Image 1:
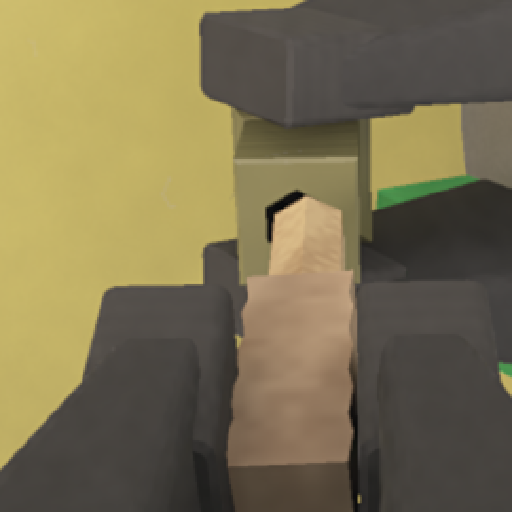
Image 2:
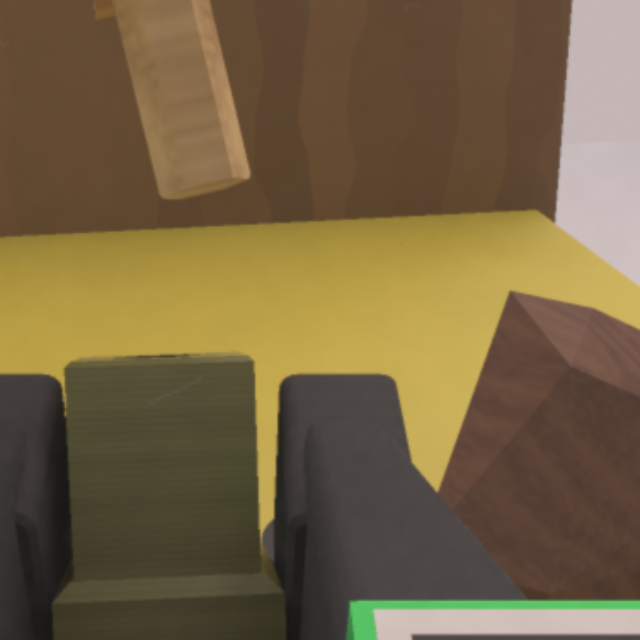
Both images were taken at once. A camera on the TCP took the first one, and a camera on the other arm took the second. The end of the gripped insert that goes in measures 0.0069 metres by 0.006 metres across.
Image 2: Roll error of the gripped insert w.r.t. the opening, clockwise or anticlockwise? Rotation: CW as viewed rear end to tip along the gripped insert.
Anticlockwise

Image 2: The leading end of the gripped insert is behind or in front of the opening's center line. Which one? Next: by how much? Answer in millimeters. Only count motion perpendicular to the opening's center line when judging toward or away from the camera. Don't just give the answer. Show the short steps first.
Image 2: tip at (206, 188), opening at (159, 356)
Image 1: tip at (310, 227), opening at (297, 224)
Let g be the gap along the axis, d the offset away from image 2's camera, and s the offset to the right in image 2
s ≈ 3.9 mm
In image 2 it looks 12.2 mm out along the axis: 1.0 g + 0.03 d = 12.2
In image 1 it looks 1.2 mm across the axis (right is positive): -0.99 d - 0.12 s = 1.2
Solving: g = 12.3 mm, d = -1.7 mm
So: In front, 1.7 mm

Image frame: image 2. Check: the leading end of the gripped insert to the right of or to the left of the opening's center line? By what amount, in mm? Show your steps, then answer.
Tip at (206, 188), opening at (159, 356)
Gap along the axis ≈ 12.2 mm
Pushed straight in, it lands at (212, 355)
Its miss has a component of 52.4 px to the right
Scale that way ≈ 13.28 px/mm
Offset = 52.4 / 13.28 = 3.9 mm
So: Right, 3.9 mm

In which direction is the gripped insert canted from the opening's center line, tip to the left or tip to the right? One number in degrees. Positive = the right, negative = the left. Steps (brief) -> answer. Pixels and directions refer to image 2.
Tip at (206, 188)
10 mm back along its center line: (173, 52)
If it were straight, that would be at (201, 48)
The difference has a component of 27.7 px to the left
At about 13.76 px/mm, that's 27.7 / 13.76 = 2.0 mm
Its rear end leans asin(2.0 / 10) = 12° that way, so its tip points to the right
So: 12
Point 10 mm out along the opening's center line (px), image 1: (293, 259)
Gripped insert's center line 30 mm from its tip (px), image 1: (297, 448)
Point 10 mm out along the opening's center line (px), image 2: (154, 223)
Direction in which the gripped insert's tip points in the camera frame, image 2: [0.24, 0.97, 0.09]
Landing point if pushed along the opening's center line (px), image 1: (313, 186)

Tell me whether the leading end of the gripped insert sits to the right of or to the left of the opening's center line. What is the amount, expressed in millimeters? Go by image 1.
Right, 1.2 mm

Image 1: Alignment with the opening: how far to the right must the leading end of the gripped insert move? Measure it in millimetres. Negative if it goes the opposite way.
-1.2
